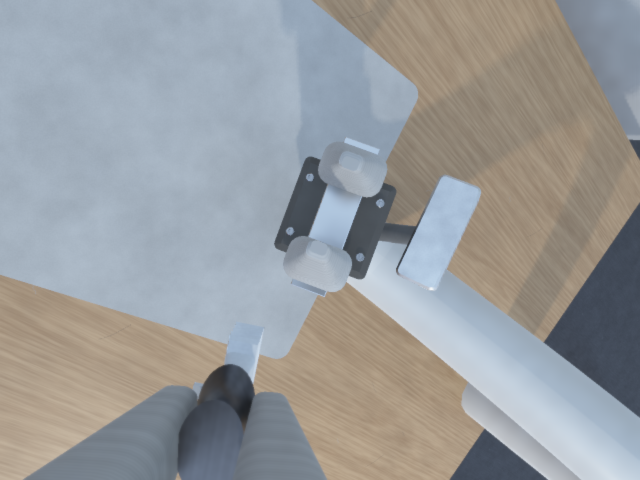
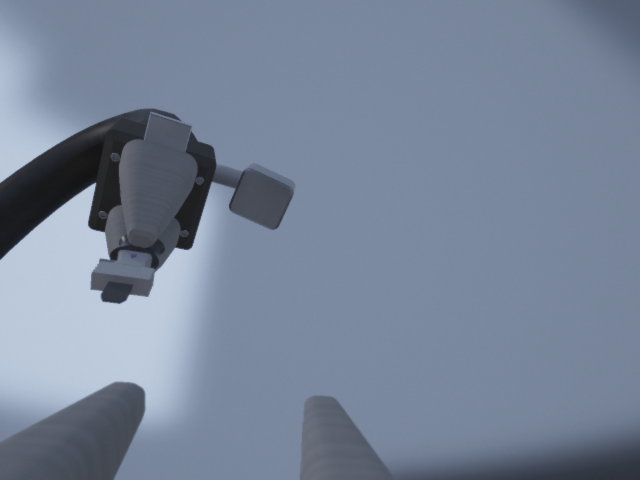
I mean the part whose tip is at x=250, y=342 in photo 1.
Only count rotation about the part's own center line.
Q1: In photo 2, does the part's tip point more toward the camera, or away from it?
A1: toward

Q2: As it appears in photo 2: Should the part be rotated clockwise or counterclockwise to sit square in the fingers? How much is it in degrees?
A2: clockwise, 7 degrees
